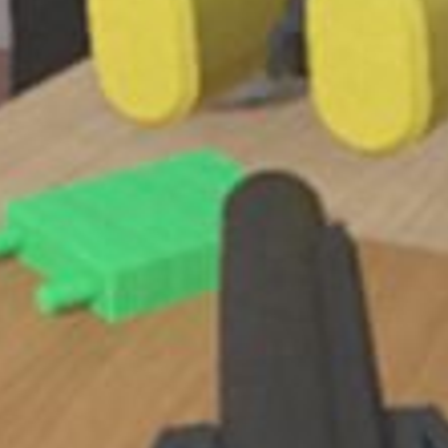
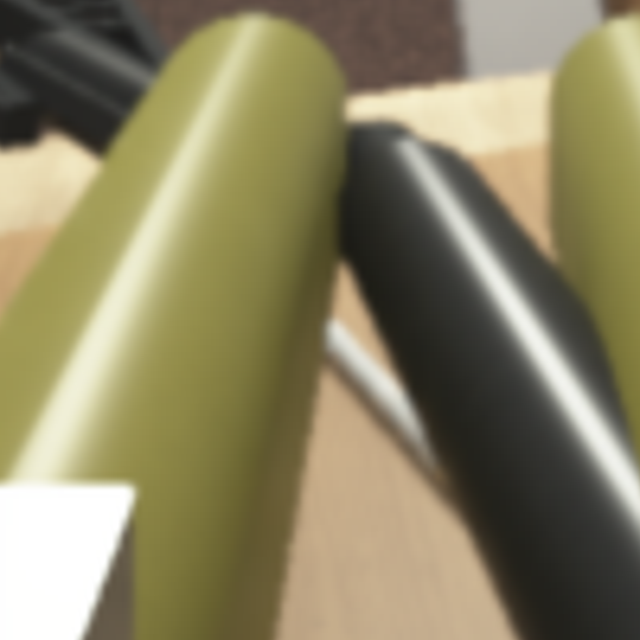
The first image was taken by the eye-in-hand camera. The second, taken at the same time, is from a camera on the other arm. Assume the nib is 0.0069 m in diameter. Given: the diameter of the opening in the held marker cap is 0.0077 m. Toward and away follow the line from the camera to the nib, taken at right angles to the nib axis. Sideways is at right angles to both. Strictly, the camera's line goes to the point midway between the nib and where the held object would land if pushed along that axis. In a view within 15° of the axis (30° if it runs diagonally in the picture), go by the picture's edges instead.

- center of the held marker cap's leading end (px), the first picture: [272, 217]
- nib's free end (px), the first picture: [273, 69]
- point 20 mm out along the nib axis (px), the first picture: [199, 141]
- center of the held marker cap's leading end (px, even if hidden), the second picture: [297, 216]
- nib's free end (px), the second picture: [360, 132]
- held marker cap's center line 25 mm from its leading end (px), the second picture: [169, 142]
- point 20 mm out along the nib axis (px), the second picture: [318, 64]
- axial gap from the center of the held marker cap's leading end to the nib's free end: 12 mm
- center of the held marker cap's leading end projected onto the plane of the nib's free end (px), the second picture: [319, 271]
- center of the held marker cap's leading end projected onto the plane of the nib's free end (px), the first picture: [311, 170]

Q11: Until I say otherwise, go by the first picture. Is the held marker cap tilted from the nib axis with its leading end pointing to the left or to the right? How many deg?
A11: left, 20°

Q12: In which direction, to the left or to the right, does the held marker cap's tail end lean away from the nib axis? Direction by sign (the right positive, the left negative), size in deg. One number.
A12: +20

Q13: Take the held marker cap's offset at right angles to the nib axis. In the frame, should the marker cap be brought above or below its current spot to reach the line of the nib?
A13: Above

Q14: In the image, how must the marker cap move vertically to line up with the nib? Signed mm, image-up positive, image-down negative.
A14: +10 mm

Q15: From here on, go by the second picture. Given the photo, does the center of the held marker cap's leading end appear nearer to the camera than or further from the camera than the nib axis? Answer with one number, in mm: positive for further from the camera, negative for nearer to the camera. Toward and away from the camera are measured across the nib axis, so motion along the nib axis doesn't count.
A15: +8
